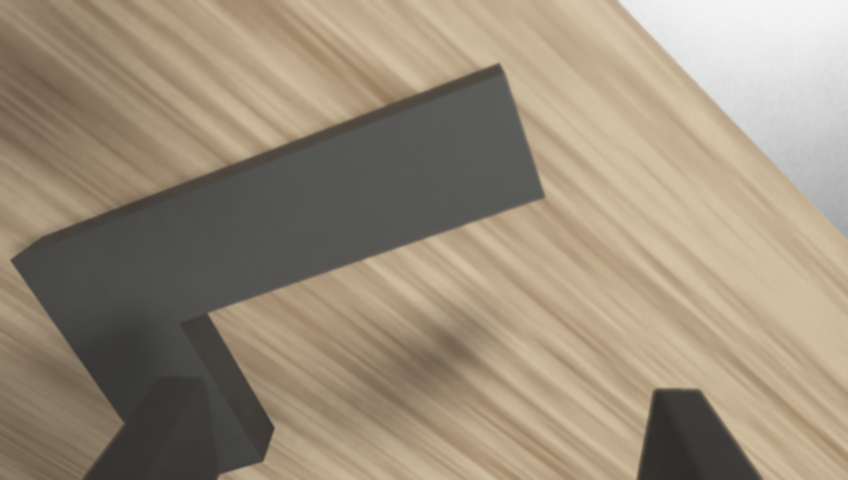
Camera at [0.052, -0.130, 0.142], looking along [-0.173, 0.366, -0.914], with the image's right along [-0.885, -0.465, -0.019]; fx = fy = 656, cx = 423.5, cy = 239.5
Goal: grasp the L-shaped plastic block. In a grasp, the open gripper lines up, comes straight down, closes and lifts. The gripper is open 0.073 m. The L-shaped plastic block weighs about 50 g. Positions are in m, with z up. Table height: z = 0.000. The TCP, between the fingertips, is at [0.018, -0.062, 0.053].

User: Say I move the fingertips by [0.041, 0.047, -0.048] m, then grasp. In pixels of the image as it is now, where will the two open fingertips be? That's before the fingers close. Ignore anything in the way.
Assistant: [55, 370] and [344, 376]

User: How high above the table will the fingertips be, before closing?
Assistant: 0.005 m

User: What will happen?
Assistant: It's held firmly, and lifts cleanly.
